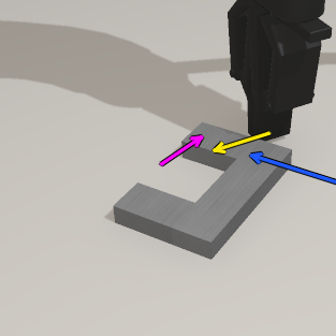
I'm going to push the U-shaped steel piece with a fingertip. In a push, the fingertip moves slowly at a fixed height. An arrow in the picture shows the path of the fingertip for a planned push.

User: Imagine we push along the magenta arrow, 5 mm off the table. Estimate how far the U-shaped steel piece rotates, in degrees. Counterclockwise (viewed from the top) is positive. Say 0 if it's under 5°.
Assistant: -24
